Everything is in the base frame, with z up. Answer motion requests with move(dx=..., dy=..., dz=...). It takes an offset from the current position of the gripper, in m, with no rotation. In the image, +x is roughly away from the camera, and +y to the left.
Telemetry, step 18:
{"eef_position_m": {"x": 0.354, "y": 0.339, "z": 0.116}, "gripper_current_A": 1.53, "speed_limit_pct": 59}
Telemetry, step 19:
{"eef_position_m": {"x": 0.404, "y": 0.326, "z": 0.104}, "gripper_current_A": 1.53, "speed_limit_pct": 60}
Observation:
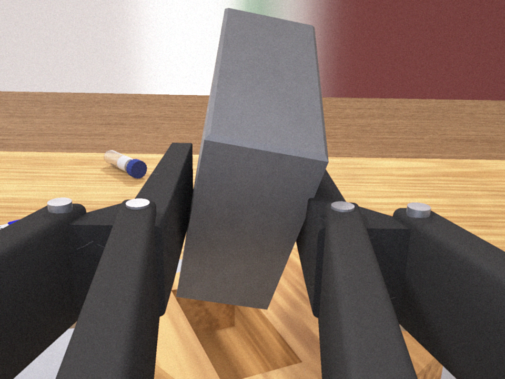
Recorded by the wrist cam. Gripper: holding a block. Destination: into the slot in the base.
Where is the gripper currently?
{"x": 0.404, "y": 0.326, "z": 0.104}
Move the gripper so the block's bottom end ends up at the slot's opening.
move(dx=0.007, dy=0.000, dz=-0.040)
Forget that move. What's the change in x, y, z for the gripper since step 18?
{"x": 0.050, "y": -0.013, "z": -0.012}
